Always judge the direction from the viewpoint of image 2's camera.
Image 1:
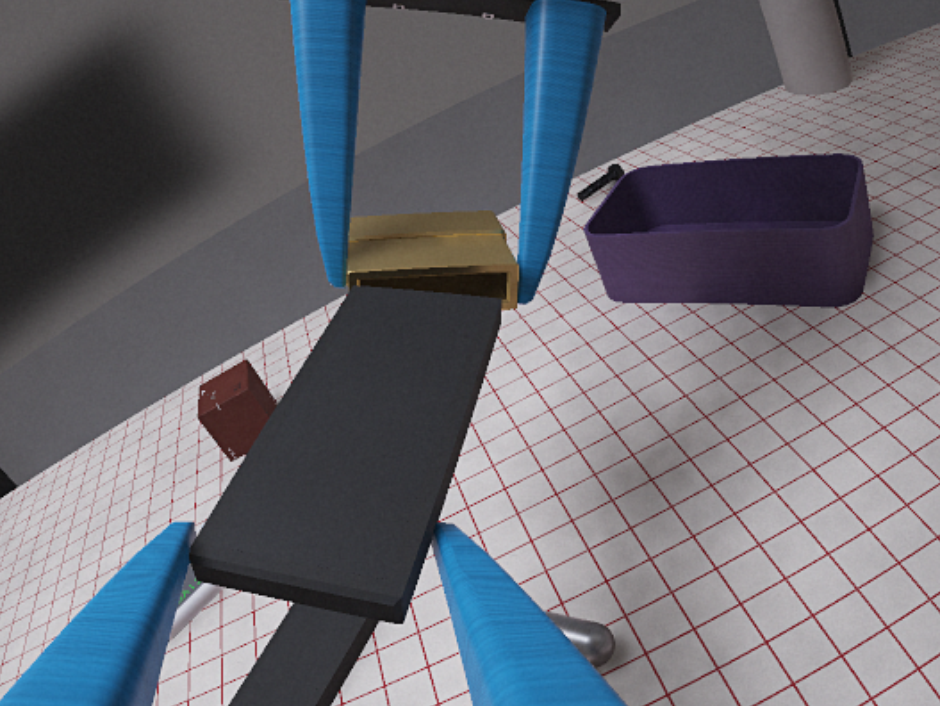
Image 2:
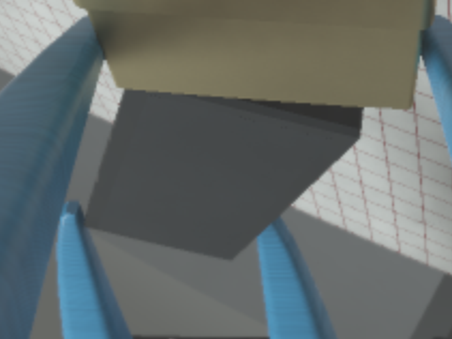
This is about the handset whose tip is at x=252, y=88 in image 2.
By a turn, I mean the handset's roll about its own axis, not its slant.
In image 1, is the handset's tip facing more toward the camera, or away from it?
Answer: Away

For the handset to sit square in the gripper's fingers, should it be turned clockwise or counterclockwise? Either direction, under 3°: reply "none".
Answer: Counterclockwise
